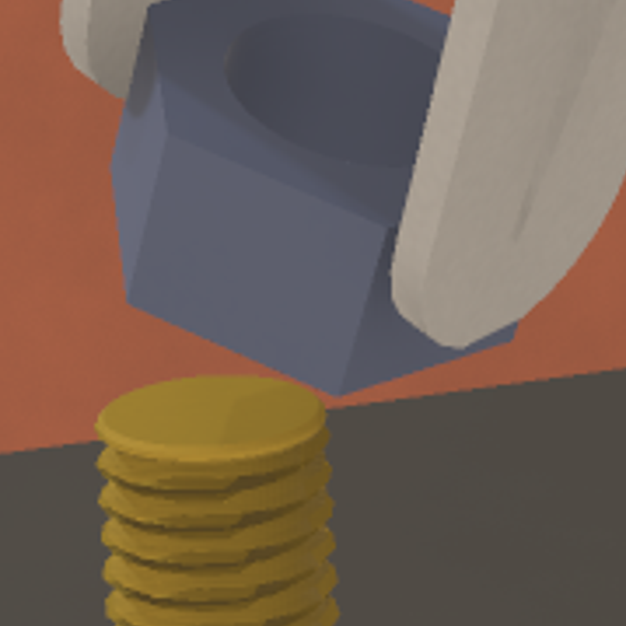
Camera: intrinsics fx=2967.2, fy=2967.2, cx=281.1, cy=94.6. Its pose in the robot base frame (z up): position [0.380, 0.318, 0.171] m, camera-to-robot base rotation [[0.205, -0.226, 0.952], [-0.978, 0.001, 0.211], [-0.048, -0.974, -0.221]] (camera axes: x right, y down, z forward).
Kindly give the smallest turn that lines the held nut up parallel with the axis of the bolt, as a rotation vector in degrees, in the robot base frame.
[-19, 17, 0]
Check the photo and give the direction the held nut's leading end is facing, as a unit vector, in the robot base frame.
[0.28, 0.32, -0.90]
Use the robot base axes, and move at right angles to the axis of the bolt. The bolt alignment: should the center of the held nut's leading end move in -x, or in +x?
-x
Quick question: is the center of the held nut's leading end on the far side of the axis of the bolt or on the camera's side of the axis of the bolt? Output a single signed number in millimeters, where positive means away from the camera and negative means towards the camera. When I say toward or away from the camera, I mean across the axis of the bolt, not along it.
0.4
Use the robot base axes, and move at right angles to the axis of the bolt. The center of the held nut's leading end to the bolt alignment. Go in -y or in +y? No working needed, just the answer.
+y
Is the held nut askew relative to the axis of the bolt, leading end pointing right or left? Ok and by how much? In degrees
14.5 deg left
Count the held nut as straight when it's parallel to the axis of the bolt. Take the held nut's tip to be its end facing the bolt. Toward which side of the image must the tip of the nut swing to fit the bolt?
Right
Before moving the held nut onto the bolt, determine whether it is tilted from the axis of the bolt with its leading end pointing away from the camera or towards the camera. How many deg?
21.3 deg away
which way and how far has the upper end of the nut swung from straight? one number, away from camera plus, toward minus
-21.3°
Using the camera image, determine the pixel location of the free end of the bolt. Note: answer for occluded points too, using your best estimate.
[211, 409]
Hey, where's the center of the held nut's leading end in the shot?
[307, 255]
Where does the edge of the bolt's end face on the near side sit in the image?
[211, 445]
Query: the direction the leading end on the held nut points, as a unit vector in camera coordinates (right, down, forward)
[-0.21, 0.81, 0.54]
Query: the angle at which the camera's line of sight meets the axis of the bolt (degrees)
71.3
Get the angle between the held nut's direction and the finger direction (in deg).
0.0
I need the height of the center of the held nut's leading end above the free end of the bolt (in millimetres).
10.2
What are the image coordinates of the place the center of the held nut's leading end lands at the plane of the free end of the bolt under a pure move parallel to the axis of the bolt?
[314, 401]
